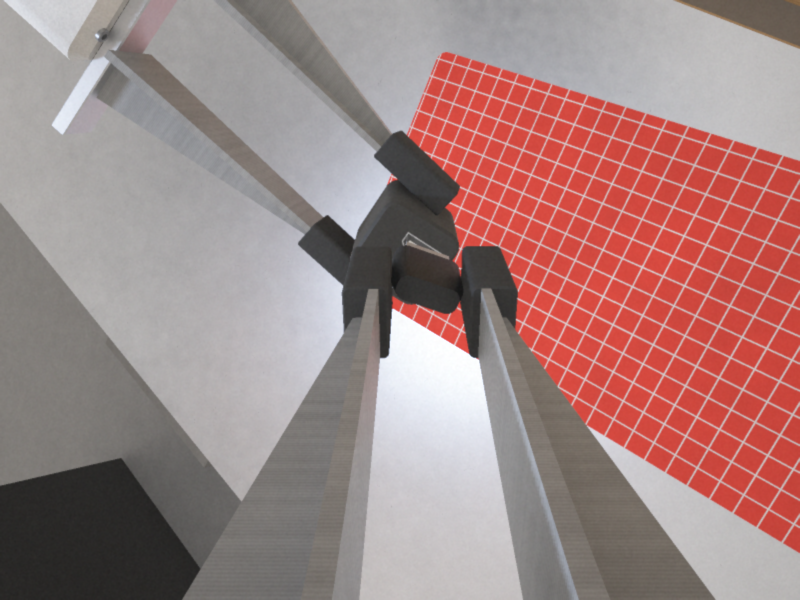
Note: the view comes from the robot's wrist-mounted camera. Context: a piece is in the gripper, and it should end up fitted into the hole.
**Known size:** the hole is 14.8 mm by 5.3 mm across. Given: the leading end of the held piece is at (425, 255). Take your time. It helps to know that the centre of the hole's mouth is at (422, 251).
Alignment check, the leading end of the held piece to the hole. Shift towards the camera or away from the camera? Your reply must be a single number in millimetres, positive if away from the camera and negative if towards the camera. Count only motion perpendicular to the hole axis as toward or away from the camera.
5.1
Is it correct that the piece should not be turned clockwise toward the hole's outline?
No
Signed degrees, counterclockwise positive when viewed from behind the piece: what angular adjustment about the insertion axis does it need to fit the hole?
-14
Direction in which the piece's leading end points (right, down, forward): [0.01, -0.40, 0.92]
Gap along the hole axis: 18.5 mm
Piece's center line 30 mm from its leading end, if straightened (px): (427, 292)
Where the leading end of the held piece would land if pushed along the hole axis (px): (424, 236)
